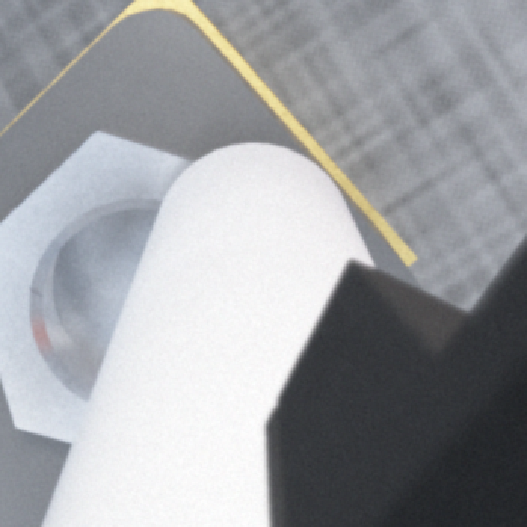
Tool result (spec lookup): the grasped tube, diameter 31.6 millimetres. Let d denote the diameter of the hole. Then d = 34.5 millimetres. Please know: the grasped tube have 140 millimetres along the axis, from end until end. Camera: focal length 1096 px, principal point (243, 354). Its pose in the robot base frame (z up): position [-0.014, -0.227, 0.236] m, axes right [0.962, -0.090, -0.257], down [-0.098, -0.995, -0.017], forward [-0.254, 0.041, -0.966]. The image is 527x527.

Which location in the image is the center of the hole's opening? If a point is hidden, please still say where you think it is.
(143, 311)

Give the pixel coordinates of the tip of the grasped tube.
(253, 243)

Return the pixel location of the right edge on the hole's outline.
(244, 310)

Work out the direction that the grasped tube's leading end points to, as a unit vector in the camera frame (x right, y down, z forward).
[0.00, -0.32, 0.95]

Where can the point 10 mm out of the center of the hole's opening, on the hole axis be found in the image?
(140, 328)

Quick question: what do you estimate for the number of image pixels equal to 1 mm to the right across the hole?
5.9

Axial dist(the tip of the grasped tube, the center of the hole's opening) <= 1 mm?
no

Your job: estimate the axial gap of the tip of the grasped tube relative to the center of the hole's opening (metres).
0.0082 m

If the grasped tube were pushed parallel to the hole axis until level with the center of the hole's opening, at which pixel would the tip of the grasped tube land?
(251, 233)

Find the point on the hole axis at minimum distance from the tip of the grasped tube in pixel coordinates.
(140, 325)

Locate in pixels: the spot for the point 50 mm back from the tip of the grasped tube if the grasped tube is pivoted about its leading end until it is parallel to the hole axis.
(271, 335)

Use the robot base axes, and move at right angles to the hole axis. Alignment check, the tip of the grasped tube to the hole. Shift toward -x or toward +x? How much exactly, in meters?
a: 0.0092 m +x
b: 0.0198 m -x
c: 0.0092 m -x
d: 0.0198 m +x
b

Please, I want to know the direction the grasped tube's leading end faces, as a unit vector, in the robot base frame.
[-0.21, 0.36, -0.91]

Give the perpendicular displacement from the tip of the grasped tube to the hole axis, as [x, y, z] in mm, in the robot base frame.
[-19.8, -11.0, 1.0]

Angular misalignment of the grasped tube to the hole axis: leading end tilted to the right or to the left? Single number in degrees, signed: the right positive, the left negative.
2

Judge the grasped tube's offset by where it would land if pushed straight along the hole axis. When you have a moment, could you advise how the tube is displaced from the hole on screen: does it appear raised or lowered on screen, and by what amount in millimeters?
Raised, 13.4 mm

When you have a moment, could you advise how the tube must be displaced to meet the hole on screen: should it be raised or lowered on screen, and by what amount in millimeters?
Lowered, 13.4 mm

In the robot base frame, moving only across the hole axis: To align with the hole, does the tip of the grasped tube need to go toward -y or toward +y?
-y

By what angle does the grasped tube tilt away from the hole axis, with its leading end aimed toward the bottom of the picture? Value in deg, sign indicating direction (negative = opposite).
-1
